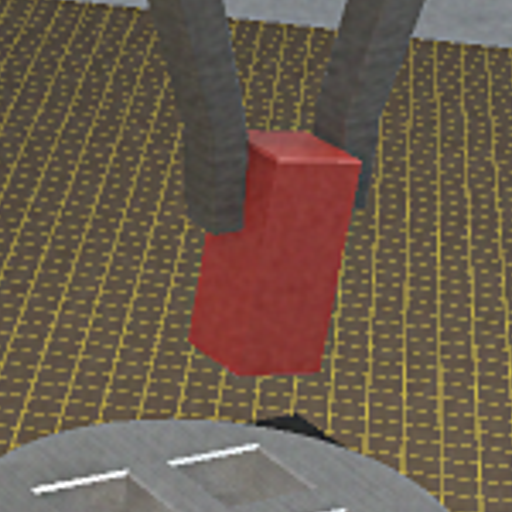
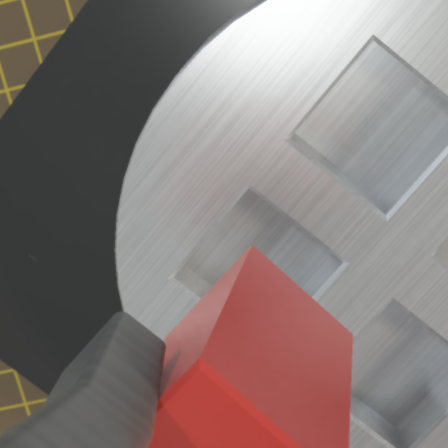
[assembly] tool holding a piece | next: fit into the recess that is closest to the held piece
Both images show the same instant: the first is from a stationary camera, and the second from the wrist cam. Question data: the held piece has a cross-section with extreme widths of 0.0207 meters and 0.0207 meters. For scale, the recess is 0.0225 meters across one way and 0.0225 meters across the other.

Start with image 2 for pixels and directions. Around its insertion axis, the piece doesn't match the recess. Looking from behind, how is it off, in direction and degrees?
Clockwise by 2°
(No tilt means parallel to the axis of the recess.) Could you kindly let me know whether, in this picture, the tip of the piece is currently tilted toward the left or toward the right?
The tip is tilted toward the right.
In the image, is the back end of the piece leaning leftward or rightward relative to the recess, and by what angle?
Leftward, 6°
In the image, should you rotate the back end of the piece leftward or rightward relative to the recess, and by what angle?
Rightward, 6°
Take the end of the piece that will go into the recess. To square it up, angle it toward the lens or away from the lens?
Toward the lens
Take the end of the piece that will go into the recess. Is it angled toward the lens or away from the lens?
Away from the lens
